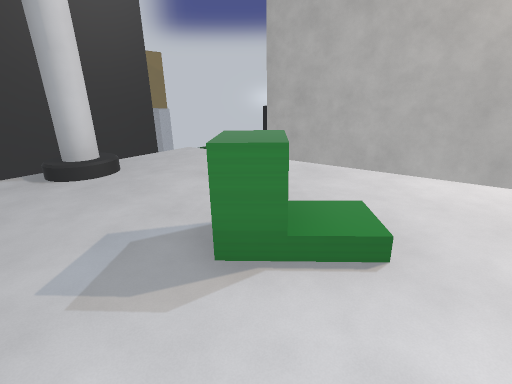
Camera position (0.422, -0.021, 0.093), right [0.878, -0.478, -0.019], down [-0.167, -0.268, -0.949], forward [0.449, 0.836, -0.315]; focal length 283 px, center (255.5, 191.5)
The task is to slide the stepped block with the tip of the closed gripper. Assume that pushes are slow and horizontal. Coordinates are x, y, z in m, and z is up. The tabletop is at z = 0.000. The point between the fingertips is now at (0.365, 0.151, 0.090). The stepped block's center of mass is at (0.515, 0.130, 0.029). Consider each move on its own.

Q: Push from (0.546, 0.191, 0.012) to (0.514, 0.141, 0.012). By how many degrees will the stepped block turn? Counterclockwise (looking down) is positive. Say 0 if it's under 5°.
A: 10

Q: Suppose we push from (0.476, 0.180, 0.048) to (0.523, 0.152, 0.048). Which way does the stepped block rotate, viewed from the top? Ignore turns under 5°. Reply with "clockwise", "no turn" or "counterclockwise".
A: clockwise
